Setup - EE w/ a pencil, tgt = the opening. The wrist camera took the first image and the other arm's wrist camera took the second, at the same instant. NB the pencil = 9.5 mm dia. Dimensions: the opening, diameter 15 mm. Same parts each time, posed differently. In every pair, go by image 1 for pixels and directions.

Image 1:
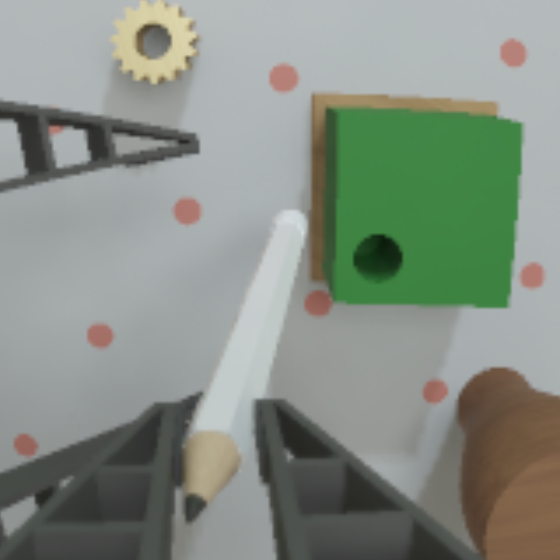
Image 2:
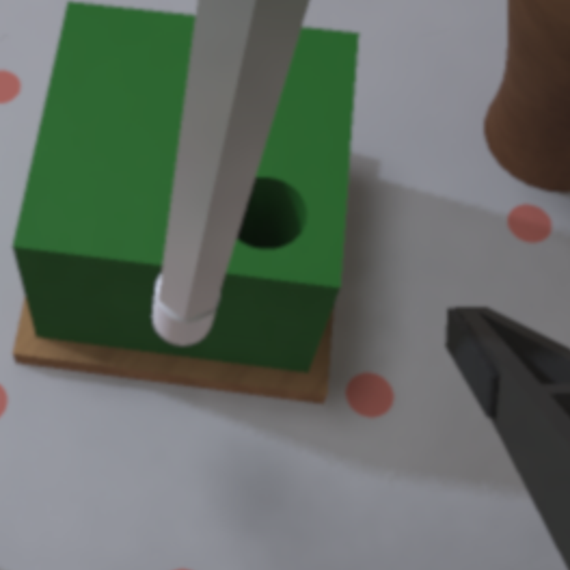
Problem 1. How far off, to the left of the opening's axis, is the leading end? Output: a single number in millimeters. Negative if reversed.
27.1
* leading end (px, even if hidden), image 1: (290, 224)
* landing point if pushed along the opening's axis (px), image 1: (289, 218)

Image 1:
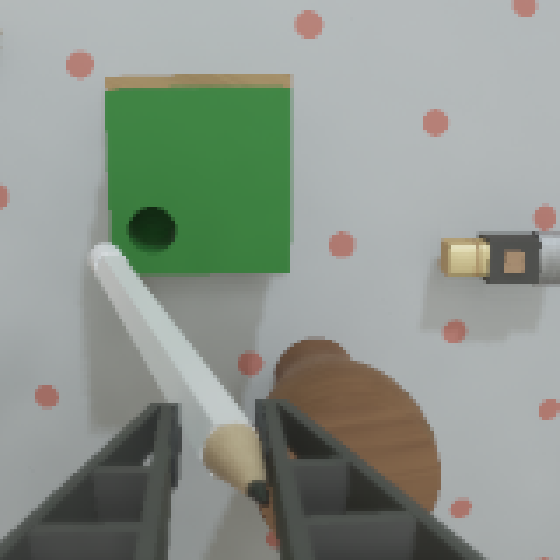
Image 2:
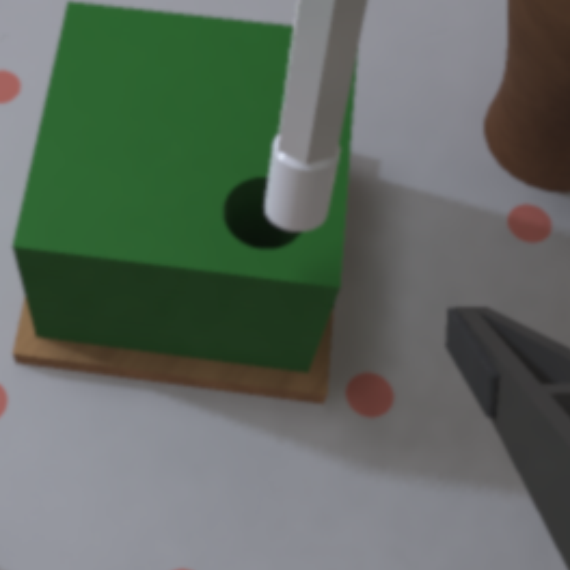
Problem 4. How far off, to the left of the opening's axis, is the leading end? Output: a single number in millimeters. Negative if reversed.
12.2
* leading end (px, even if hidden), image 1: (105, 258)
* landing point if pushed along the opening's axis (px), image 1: (113, 242)

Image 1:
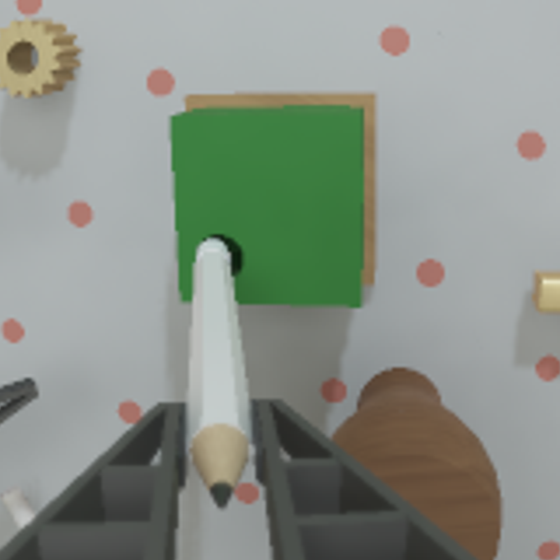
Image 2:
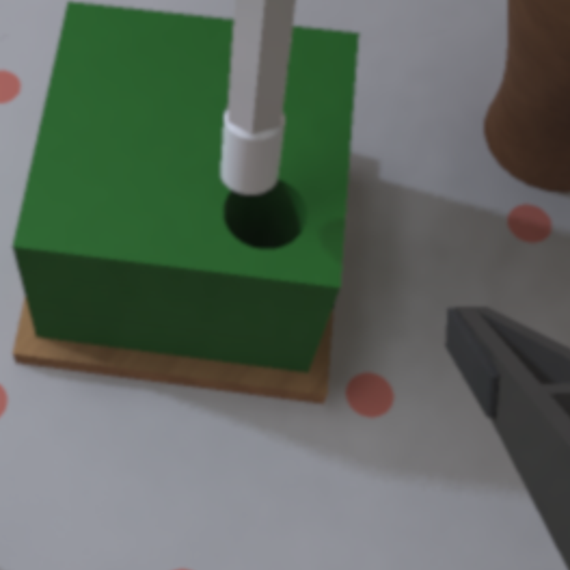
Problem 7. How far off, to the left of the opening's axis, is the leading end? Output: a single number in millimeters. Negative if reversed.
0.3
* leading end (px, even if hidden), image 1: (212, 255)
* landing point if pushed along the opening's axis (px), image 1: (218, 246)

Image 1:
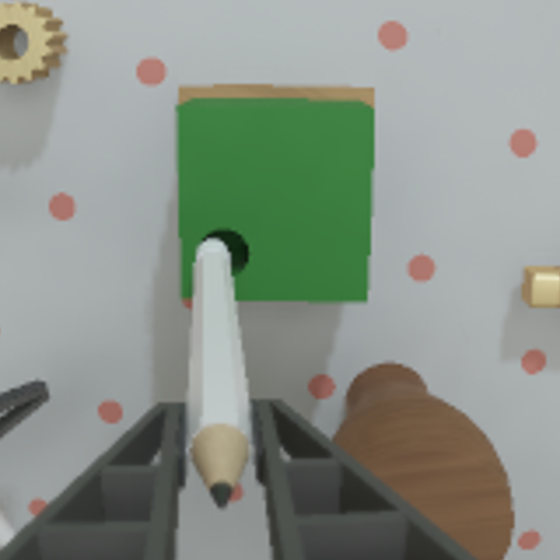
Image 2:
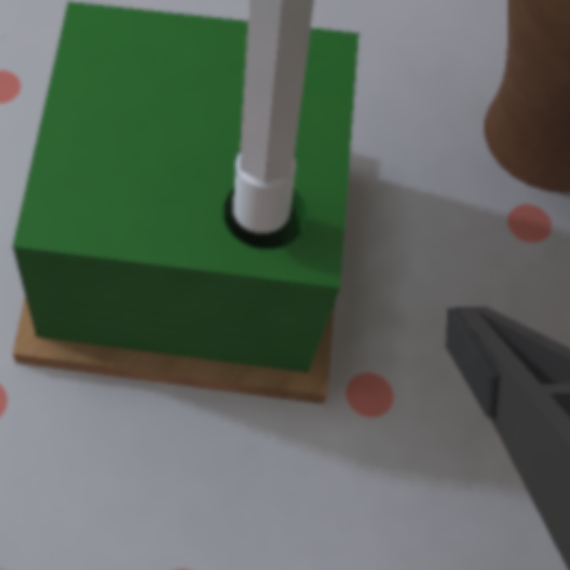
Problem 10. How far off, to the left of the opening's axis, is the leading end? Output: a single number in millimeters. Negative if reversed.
3.1
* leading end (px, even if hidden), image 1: (212, 255)
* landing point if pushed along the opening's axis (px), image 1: (213, 251)
